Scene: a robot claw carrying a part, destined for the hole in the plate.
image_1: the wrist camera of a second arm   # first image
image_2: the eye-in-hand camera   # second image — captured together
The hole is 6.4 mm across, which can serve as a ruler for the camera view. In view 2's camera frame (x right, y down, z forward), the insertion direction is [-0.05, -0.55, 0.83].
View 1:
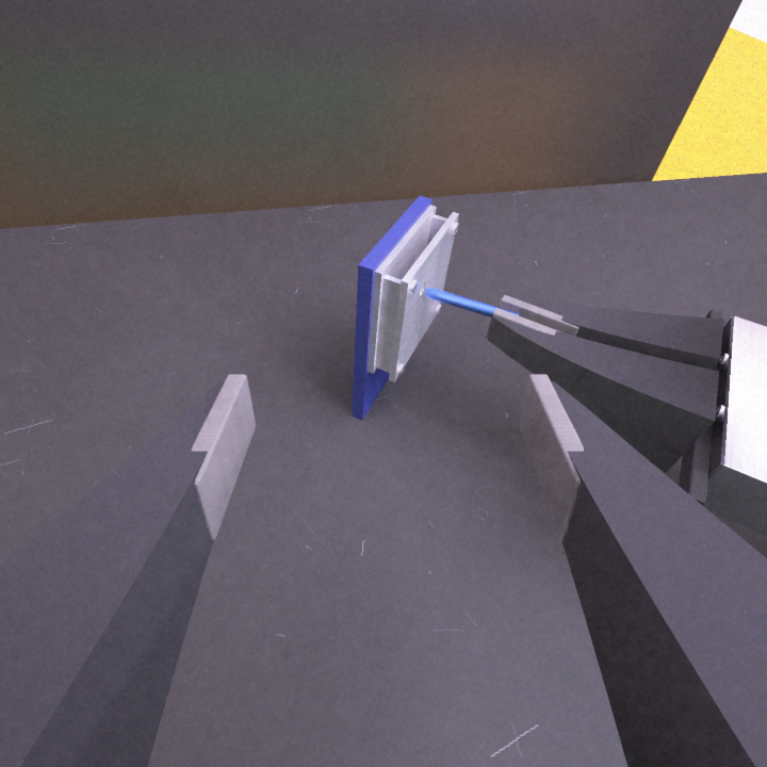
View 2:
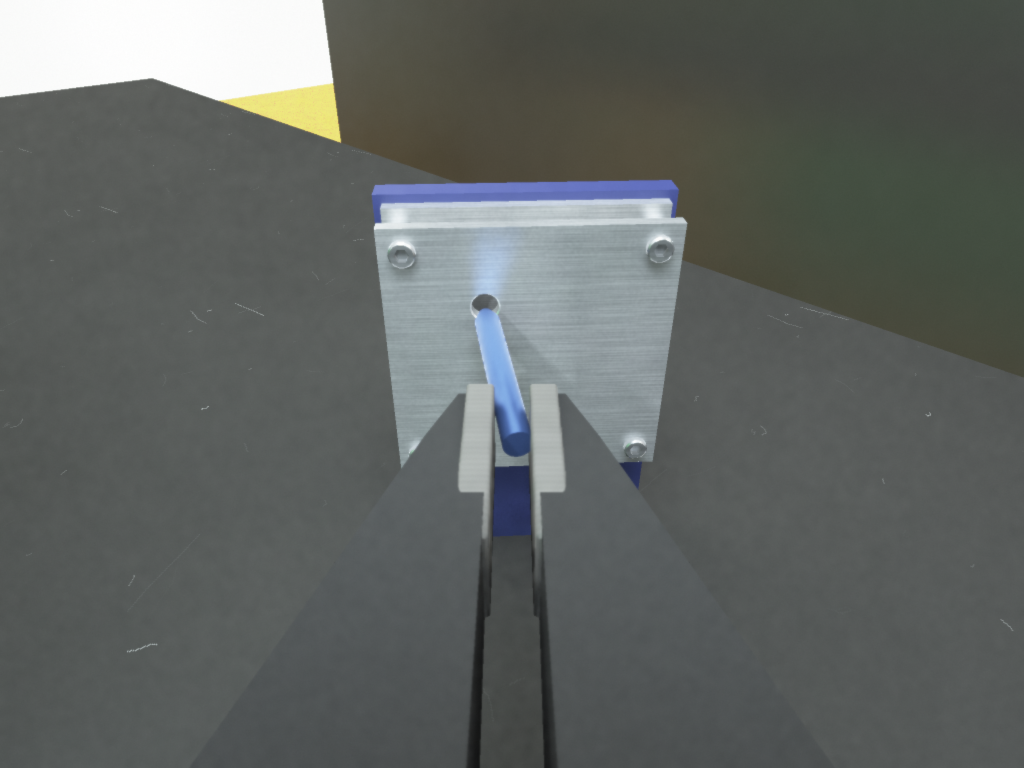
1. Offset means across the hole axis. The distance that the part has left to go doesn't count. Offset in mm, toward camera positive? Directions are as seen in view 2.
-0.9 mm
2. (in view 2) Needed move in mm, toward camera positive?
0.9 mm
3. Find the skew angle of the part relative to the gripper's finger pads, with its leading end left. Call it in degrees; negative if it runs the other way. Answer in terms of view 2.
8.8
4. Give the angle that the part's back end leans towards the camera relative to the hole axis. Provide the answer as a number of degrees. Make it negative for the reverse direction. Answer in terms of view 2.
-1.4
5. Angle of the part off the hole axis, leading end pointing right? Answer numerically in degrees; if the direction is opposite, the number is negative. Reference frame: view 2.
-5.7
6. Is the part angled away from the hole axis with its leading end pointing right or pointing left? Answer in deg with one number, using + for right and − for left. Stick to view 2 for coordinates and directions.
-5.7
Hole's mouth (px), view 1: [422, 288]
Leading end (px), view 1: [426, 291]
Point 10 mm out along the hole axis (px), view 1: [441, 295]
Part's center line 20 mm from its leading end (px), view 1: [464, 303]
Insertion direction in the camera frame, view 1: [-0.90, -0.36, 0.23]
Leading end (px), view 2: [485, 314]
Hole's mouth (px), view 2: [485, 307]
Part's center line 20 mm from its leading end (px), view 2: [497, 361]
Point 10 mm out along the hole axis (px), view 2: [486, 328]
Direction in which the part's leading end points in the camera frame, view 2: [-0.15, -0.57, 0.81]
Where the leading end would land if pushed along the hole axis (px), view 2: [485, 310]
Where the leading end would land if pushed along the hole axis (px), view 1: [422, 290]
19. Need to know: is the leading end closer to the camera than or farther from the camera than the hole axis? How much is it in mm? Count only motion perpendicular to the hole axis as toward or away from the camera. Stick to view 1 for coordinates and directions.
0.6 mm farther
